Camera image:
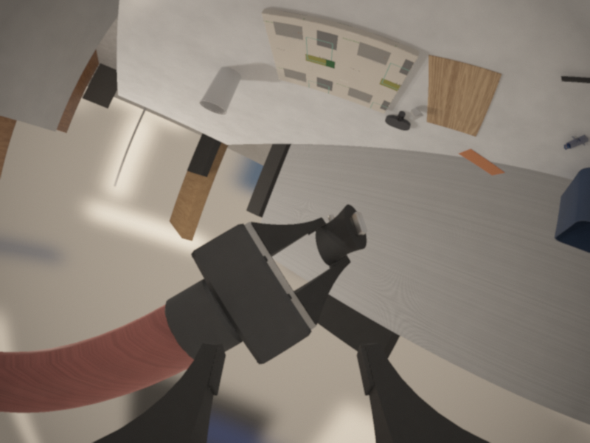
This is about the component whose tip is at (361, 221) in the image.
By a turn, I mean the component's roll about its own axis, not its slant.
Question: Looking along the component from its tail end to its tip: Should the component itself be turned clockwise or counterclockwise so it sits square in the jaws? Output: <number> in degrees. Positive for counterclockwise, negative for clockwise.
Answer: -22
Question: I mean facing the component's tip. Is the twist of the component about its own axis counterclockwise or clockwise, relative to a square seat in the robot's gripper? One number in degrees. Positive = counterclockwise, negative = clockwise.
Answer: -22
